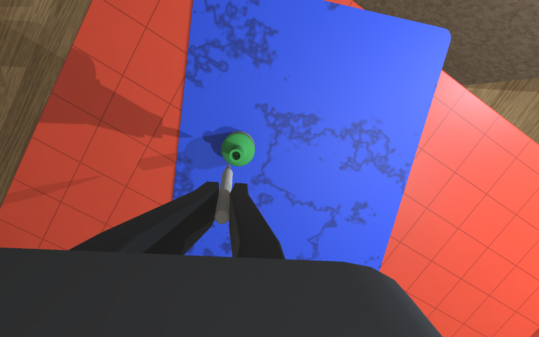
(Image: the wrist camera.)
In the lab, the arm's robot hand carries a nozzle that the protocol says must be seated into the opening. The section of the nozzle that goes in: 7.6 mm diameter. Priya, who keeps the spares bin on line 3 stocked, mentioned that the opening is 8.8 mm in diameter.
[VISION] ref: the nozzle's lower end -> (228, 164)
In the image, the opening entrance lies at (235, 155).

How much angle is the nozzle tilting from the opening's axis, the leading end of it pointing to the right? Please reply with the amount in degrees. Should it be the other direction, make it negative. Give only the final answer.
-3
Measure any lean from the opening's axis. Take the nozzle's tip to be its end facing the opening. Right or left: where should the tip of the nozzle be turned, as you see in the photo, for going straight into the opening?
right
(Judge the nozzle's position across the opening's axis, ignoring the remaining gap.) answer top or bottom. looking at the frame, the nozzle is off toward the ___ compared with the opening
bottom
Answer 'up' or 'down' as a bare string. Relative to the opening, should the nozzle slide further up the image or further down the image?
up
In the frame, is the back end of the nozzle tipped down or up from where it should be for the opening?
down
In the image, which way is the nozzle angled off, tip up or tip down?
Tip up
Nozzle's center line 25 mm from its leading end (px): (227, 173)
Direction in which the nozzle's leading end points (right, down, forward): [-0.11, -0.30, 0.95]
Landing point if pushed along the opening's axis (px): (230, 160)
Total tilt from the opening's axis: 5°
